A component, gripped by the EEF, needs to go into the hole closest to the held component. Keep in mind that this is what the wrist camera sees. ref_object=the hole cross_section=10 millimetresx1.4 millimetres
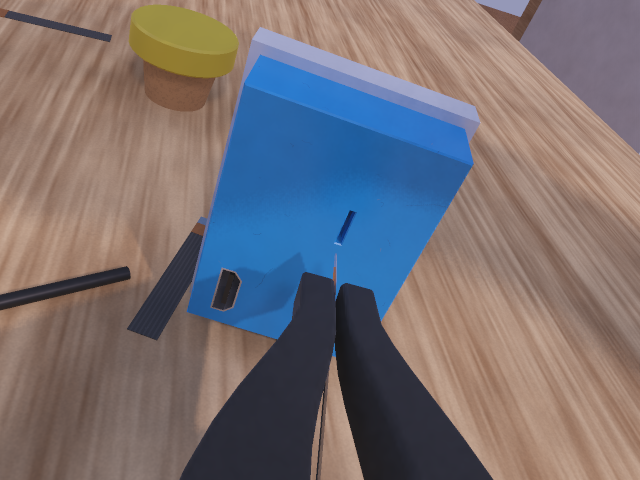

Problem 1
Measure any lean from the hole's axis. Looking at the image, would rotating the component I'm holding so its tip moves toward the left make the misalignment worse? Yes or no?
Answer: Yes
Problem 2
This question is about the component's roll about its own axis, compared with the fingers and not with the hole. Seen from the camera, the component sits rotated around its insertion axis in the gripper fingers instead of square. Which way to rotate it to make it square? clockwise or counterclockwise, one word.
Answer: clockwise
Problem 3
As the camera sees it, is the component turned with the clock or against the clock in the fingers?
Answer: against
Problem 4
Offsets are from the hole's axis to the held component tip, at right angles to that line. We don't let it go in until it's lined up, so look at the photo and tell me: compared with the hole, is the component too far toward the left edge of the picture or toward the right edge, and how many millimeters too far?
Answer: Toward the left edge, 1.1 mm
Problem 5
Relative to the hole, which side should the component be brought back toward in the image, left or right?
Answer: Right
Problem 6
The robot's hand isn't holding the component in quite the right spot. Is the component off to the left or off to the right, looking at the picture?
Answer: It's off to the left.
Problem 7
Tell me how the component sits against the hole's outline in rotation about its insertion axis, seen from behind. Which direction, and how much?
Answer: Counterclockwise, 19 degrees
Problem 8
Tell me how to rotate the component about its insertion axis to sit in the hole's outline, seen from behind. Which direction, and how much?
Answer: Clockwise, 19 degrees
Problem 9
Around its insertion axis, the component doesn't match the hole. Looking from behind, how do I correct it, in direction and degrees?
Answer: Clockwise by 19°
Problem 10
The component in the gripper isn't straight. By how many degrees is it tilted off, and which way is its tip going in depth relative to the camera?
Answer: 10°, tip toward the camera
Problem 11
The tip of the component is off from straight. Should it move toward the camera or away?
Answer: away
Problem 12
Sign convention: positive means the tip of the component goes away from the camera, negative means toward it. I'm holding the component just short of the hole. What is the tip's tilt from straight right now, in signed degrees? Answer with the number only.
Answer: -10
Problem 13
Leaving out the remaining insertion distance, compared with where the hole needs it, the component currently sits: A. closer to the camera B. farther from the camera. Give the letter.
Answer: B
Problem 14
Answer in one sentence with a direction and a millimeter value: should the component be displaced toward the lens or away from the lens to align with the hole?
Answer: It should be displaced 5.2 mm toward the lens.
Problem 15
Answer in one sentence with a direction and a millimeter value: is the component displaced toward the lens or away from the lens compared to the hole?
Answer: It is displaced 5.2 mm away from the lens.
